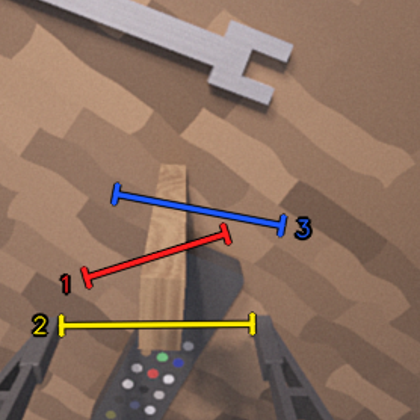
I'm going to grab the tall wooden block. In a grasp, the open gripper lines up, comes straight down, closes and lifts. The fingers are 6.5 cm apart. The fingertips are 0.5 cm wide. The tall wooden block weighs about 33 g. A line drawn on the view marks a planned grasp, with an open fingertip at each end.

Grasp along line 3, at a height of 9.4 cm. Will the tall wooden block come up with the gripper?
No.
